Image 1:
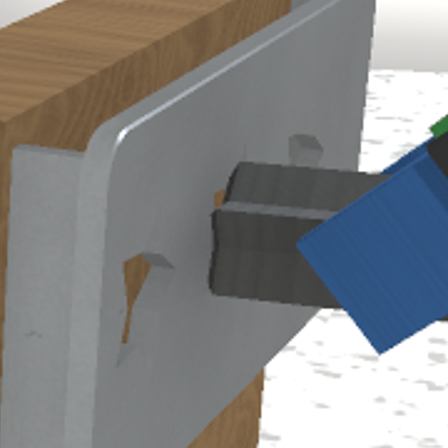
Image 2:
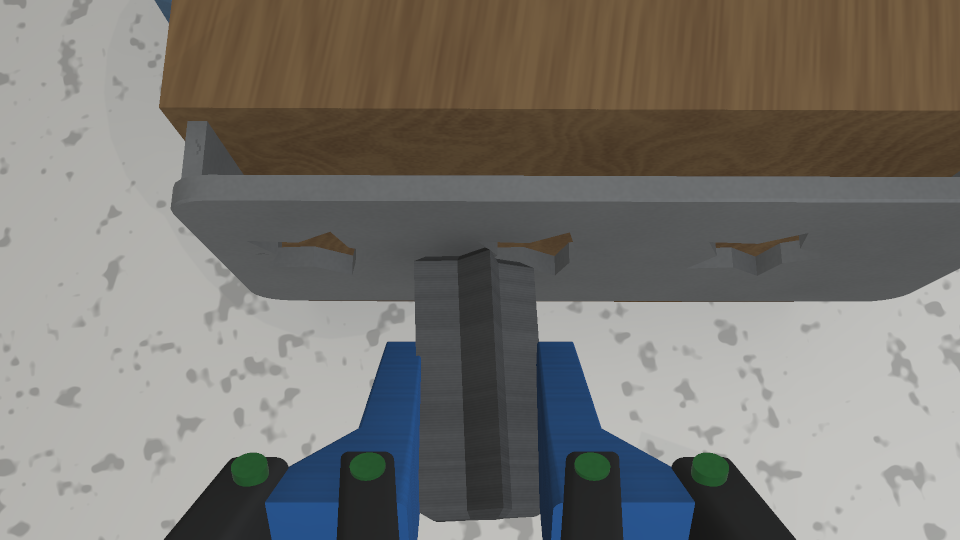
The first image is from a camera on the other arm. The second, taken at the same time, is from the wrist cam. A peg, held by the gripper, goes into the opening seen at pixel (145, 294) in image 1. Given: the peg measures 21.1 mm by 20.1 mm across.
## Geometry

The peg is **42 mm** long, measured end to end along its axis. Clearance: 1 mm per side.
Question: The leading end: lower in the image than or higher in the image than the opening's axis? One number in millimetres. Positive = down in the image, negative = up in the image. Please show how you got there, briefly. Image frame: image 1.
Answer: Leading end at (222, 234), opening at (145, 294)
Gap along the axis ≈ 2.3 mm
Pushed straight in, it lands at (207, 232)
Its miss has a component of 70.8 px up in the image
Scale that way ≈ 6.93 px/mm
Offset = 70.8 / 6.93 = 10.2 mm
Answer: -10.2
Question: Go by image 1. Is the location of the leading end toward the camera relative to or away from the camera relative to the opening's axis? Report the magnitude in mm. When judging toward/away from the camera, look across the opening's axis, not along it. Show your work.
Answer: Image 1: leading end at (222, 234), opening at (145, 294)
Image 2: leading end at (468, 264), opening at (318, 255)
Let g be the gap along the axis, d the offset away from image 1's camera, and s the offset downward in image 1
s ≈ -10.2 mm
In image 1 it looks 9.4 mm out along the axis: 0.95 g + 0.3 d + 0.01 s = 9.4
In image 2 it looks 25.3 mm across the axis (right is positive): 0.99 d - 0.13 s = 25.3
Solving: g = 2.4 mm, d = 24.2 mm
Answer: Away, 24.2 mm
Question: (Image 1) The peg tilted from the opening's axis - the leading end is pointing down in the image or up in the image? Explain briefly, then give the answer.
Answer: Leading end at (222, 234)
10 mm back along its center line: (289, 241)
If it were straight, that would be at (288, 244)
The difference has a component of 3.0 px up in the image
At about 6.85 px/mm, that's 3.0 / 6.85 = 0.4 mm
Its back end leans asin(0.4 / 10) = 2° that way, so its leading end points down in the image
Answer: Down
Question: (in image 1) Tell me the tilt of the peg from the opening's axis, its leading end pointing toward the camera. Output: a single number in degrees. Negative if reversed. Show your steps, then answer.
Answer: If it were straight, the peg would be seen about 74° from end-on
It's seen about 76° from end-on
Its back end leans 76 - 74 = 2° away from the camera, so its leading end points toward the camera
Answer: 2
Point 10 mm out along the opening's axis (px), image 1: (215, 306)
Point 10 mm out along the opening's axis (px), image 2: (315, 310)
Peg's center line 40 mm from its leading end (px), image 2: (479, 506)
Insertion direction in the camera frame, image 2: [0.00, -0.96, 0.28]
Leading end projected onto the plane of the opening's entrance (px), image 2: (468, 251)
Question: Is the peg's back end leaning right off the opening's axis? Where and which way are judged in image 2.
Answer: Yes
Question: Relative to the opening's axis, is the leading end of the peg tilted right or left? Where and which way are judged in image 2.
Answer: Left
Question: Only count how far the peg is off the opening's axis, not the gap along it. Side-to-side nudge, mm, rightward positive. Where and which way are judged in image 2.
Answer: -25.9 mm
